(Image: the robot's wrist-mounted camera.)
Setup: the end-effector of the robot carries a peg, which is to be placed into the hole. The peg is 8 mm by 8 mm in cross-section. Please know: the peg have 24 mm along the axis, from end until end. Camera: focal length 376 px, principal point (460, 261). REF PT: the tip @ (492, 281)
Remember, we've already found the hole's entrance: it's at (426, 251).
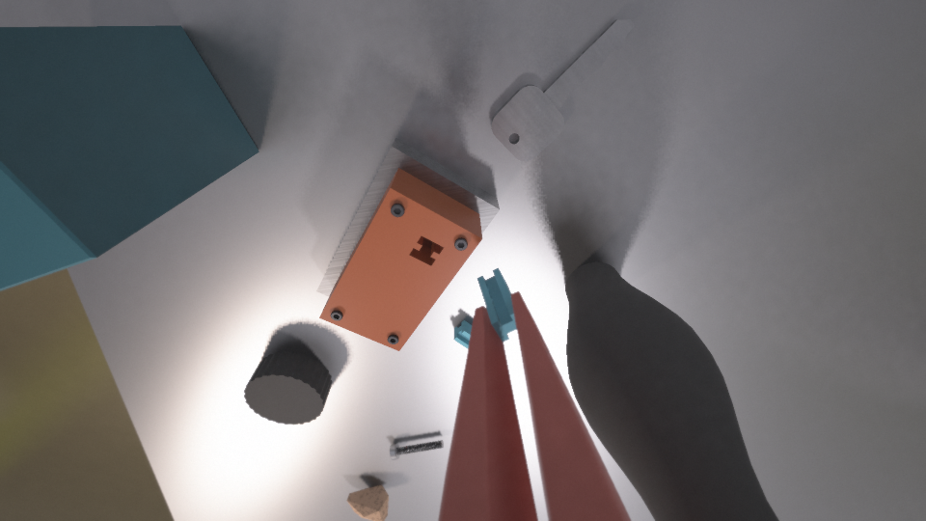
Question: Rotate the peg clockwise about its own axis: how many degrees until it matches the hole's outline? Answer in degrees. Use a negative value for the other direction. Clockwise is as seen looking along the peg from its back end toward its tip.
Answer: -31.1
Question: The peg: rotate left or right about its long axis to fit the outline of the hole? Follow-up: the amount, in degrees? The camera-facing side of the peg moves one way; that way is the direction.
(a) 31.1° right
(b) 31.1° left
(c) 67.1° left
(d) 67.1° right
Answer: b
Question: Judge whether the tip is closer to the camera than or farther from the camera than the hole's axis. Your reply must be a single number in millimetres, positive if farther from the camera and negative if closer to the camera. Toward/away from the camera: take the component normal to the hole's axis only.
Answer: 6
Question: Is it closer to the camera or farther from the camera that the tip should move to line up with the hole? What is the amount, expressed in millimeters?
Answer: Closer, 6 mm
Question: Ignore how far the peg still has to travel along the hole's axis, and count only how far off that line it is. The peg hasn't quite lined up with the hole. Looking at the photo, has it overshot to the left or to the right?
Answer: It has overshot to the right.
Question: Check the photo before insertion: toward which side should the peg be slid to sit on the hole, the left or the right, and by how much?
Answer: The left, 23 mm
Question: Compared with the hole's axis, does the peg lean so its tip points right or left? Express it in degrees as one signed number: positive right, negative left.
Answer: -7.0
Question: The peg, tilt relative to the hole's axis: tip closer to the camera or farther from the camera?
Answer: Farther
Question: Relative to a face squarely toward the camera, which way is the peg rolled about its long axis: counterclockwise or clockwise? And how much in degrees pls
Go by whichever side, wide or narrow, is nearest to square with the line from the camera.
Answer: Counterclockwise, 7.5°
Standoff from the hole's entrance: 11 mm
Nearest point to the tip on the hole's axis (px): (424, 268)
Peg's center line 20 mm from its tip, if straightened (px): (497, 320)
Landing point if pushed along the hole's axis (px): (490, 263)
